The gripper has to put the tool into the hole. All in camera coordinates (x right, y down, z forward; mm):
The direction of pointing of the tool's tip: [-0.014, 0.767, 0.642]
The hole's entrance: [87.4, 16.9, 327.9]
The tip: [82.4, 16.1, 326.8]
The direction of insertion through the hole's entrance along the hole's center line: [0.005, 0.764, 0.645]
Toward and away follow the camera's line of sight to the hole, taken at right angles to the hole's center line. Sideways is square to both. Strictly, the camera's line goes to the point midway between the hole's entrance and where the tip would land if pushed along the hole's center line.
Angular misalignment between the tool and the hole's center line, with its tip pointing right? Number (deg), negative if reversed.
-1

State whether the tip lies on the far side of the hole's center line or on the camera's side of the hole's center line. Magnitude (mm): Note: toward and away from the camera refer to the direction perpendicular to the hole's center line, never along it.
1.9 mm to the camera's side

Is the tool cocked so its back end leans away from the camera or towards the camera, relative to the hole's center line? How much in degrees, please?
1° away

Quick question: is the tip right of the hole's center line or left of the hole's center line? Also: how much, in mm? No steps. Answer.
4.5 mm left
